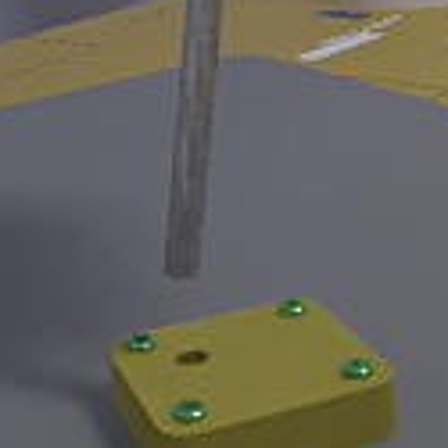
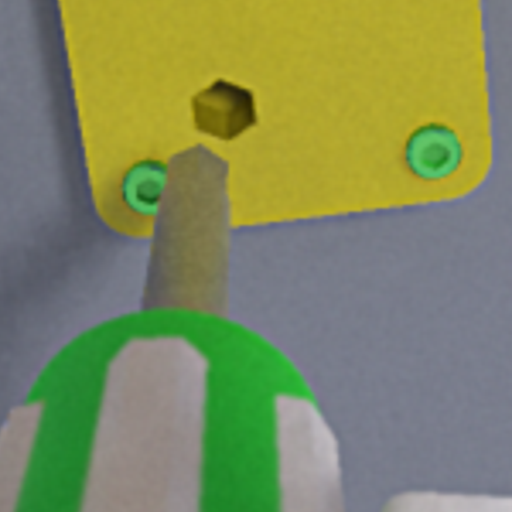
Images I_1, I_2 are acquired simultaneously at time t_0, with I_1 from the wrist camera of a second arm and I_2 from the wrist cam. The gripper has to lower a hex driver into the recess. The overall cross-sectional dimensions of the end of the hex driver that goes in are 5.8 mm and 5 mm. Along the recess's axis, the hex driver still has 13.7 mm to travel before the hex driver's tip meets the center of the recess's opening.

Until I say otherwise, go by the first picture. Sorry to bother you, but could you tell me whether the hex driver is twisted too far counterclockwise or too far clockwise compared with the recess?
Clockwise
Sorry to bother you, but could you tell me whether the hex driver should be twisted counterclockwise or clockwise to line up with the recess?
Counterclockwise
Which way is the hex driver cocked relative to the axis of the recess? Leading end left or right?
Left
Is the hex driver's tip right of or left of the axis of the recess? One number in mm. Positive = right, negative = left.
0
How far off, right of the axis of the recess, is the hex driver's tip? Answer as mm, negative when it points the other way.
0
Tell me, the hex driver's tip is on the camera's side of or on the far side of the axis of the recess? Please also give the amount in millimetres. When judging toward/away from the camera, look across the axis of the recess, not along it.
Far side, 2 mm
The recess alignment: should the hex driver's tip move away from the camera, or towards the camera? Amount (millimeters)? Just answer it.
Towards, 2 mm
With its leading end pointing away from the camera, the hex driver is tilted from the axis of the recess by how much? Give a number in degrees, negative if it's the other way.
-3
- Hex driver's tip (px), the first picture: (181, 275)
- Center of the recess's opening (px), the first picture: (190, 356)
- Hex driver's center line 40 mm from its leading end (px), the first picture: (202, 31)
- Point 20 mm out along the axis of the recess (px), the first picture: (178, 244)
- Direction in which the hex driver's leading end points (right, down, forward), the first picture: [-0.08, 0.97, 0.23]
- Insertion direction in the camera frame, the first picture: [0.10, 0.95, 0.28]
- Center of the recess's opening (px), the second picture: (223, 111)
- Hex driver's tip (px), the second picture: (197, 175)
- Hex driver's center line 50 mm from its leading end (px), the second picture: (176, 393)
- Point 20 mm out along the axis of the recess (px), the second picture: (227, 210)
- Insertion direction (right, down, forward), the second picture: [-0.01, -0.34, 0.94]
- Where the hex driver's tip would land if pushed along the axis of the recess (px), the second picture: (196, 110)
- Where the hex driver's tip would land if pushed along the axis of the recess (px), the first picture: (189, 350)
